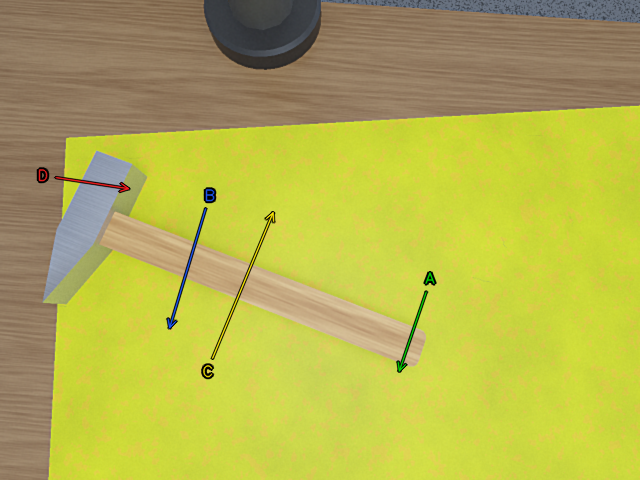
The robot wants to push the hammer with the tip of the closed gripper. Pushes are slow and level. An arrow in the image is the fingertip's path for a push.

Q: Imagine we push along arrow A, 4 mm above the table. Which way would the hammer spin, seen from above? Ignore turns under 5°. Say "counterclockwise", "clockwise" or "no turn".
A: clockwise
